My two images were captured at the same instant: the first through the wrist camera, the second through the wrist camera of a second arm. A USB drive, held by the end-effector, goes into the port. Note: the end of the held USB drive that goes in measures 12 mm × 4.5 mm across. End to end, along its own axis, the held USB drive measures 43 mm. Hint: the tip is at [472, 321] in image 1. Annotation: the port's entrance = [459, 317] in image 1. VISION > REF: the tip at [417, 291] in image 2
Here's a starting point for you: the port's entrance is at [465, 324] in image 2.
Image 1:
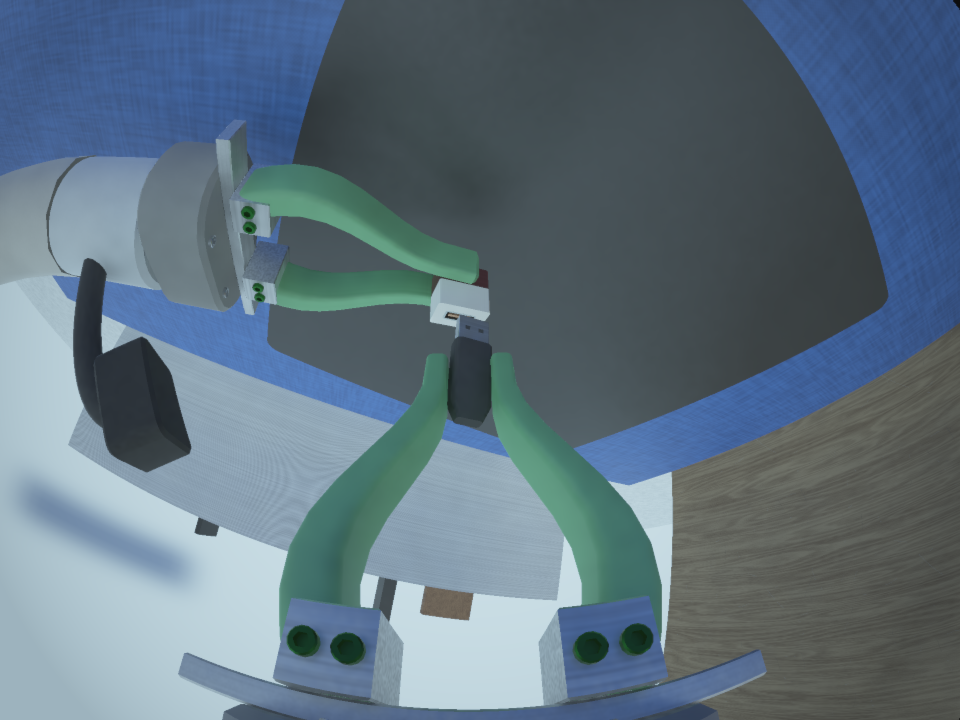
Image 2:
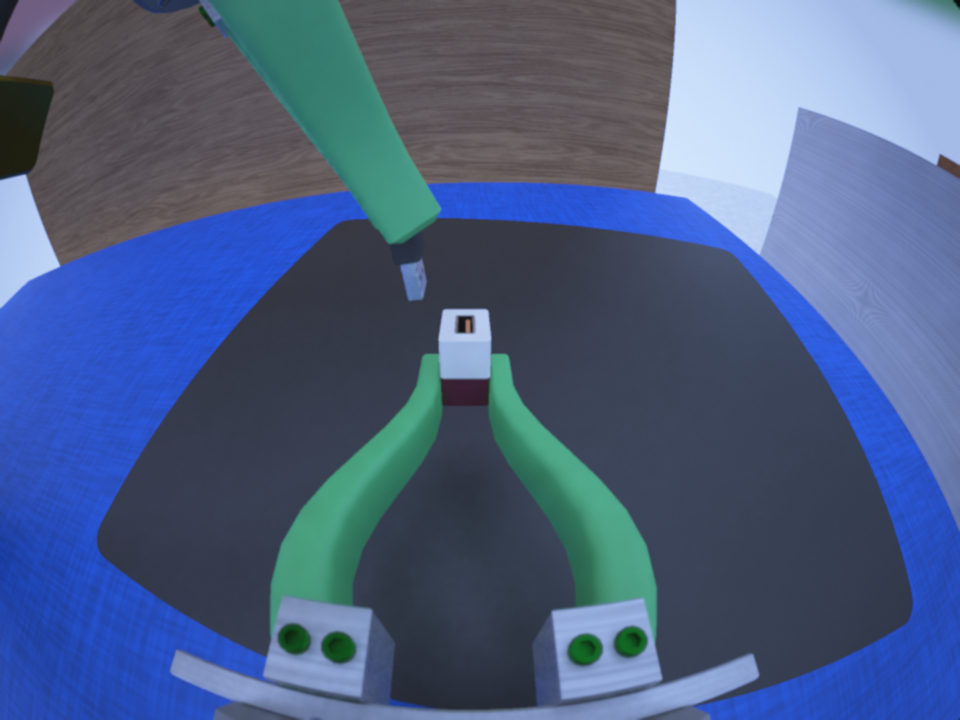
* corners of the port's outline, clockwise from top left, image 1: [447, 311], [474, 317], [470, 322], [444, 317]
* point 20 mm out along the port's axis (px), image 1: [459, 358]
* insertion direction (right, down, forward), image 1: [-0.01, -0.89, 0.45]
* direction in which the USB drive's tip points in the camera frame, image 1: [0.04, -0.81, 0.59]
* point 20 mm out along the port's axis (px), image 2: [464, 263]
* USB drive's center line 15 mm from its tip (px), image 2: [408, 246]
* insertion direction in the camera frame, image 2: [0.00, 0.85, 0.53]
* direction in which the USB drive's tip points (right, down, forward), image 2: [0.13, 0.78, 0.61]
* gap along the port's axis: 11.1 mm
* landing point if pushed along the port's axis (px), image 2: [419, 323]
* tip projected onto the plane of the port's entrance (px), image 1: [472, 298]
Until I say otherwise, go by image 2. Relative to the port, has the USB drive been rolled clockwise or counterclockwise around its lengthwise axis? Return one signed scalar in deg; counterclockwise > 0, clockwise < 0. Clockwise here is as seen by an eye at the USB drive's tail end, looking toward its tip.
0
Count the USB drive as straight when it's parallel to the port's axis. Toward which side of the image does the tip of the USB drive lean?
Right
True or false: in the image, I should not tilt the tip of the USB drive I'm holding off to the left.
False
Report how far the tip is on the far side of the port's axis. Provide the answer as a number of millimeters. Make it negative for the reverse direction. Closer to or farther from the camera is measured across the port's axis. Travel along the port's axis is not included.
1.6
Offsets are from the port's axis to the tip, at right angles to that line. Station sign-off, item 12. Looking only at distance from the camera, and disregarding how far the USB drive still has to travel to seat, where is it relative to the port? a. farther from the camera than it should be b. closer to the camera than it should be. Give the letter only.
a
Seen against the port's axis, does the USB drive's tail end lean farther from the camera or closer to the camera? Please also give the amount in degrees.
closer, 5 degrees
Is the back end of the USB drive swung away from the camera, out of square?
No
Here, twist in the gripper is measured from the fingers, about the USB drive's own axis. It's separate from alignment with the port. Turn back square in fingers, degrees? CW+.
-22°
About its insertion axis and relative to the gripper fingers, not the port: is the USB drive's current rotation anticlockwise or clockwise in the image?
clockwise
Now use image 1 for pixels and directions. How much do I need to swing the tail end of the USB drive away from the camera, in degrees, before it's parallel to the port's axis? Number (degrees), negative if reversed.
9
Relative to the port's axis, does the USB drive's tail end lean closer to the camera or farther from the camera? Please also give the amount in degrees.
closer, 9 degrees
